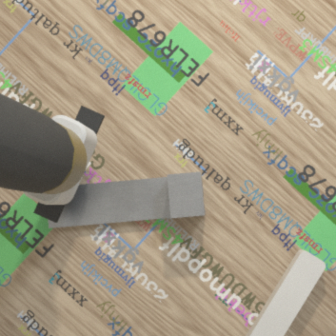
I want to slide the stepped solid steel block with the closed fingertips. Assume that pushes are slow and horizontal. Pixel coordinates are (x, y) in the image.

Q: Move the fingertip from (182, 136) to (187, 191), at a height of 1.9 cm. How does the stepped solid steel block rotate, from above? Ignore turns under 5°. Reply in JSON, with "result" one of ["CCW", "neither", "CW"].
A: {"result": "CW"}
